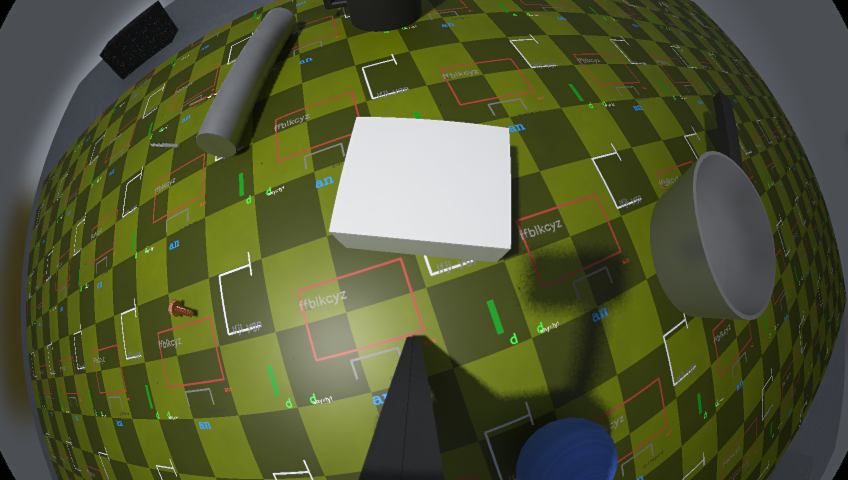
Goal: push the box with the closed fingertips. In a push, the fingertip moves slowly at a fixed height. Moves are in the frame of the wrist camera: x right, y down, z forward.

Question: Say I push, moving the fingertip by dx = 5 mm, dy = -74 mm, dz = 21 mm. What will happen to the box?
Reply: It slides along with almost no turn.

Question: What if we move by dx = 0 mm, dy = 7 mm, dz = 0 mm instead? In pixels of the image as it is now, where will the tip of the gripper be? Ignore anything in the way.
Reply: [413, 351]
